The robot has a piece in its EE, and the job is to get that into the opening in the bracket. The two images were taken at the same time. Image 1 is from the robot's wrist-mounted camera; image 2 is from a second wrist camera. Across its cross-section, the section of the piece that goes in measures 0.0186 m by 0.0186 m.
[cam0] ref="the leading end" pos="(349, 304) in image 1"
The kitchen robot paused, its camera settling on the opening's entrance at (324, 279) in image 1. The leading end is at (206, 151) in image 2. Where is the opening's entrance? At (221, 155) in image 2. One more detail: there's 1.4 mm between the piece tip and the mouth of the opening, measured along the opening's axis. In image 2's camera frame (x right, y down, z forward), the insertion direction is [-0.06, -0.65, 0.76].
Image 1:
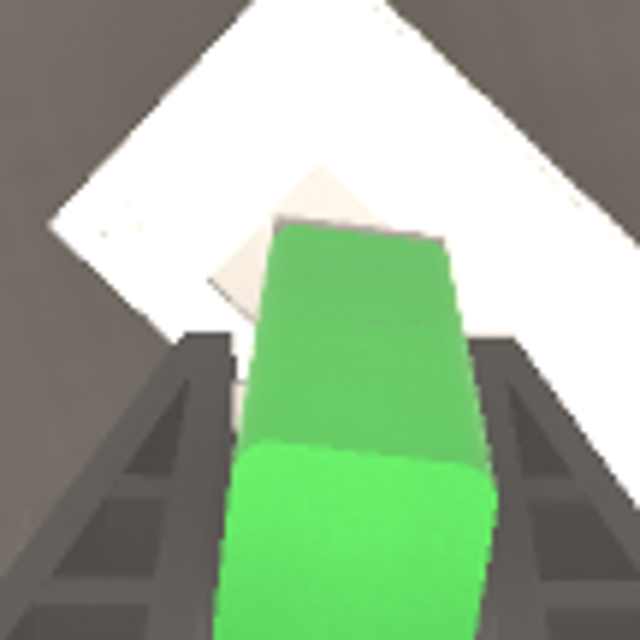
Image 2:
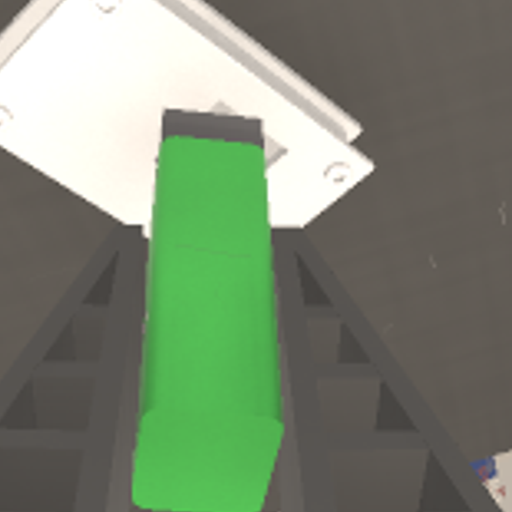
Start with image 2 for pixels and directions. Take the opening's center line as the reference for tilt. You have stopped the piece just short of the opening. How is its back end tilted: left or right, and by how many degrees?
Left, 5°

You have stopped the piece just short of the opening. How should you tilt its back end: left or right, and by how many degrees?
Right, 5°

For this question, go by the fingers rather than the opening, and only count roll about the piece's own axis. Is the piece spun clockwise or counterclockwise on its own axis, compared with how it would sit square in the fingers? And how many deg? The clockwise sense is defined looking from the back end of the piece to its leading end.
7° clockwise

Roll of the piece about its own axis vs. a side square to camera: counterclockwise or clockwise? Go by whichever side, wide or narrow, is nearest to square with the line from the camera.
Clockwise

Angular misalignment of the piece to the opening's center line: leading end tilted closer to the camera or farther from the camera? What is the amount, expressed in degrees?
4° farther

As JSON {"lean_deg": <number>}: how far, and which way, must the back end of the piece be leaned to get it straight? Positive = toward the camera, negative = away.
{"lean_deg": -4}

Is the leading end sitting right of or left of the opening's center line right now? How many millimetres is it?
2.7 mm left

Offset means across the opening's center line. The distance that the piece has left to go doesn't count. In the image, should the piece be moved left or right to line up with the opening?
Right

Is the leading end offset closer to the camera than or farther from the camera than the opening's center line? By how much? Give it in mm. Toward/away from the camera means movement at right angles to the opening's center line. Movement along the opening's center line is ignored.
2.7 mm closer

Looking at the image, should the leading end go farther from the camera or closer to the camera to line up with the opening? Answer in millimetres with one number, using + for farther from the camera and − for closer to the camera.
2.7
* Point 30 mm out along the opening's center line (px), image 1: (292, 344)
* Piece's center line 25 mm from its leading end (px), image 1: (349, 375)
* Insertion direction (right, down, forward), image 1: [0.12, -0.21, 0.97]
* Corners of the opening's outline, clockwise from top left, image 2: (153, 160), (219, 99), (289, 150), (222, 207)
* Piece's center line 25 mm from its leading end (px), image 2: (206, 232)
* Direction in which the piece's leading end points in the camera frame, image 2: [0.03, -0.60, 0.80]
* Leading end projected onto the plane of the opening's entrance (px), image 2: (206, 146)
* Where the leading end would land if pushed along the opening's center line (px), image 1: (350, 301)

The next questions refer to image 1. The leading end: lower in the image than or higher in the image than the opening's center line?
Lower

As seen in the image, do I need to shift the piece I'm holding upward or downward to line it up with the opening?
upward
